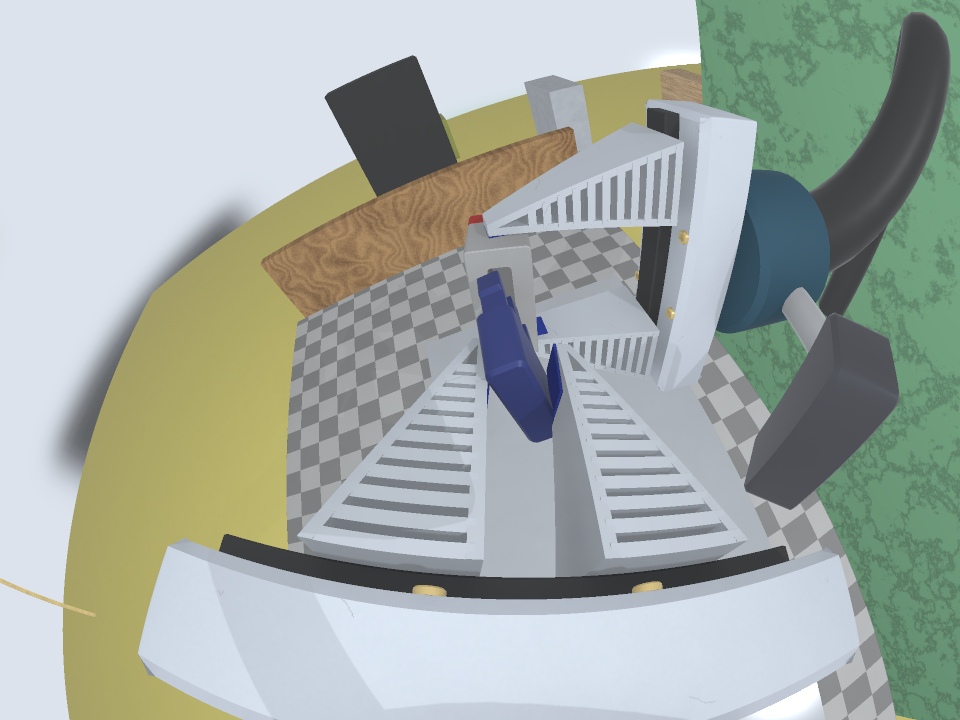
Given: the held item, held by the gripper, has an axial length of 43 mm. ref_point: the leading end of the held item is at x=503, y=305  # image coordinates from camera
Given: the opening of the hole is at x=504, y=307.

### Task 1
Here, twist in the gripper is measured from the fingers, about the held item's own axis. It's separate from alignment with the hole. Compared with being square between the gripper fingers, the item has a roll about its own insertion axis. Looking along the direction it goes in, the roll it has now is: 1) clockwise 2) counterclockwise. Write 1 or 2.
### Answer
2
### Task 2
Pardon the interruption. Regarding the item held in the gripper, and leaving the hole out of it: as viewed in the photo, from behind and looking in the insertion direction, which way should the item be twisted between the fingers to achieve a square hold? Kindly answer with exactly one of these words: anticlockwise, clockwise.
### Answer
clockwise
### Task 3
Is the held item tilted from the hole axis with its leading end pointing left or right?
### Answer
Left
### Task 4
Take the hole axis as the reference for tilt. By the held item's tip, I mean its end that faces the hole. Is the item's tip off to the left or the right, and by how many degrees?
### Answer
The left, 8.0°
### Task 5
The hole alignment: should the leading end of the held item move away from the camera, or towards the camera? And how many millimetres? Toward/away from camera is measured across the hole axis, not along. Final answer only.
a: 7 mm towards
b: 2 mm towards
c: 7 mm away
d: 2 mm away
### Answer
d
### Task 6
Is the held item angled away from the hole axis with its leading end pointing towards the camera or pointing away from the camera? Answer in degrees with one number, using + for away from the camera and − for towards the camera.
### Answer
-1.2
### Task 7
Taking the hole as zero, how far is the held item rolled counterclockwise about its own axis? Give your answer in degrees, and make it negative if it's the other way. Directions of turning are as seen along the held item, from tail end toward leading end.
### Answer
+16.4
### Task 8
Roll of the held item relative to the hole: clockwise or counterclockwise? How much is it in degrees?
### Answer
Counterclockwise, 16.4°
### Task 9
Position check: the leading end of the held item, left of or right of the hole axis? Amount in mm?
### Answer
0 mm
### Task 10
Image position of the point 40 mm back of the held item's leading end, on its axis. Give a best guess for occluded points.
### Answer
x=527, y=400
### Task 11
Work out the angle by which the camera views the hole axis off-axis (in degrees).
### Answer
36.3°
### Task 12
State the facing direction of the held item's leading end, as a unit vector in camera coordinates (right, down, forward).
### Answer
[-0.10, -0.70, 0.70]
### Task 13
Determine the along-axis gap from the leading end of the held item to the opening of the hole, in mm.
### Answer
2 mm
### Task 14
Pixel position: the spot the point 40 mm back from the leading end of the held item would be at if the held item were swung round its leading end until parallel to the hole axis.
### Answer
x=505, y=399
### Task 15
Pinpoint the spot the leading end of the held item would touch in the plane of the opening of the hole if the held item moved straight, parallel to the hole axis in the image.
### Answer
x=503, y=301
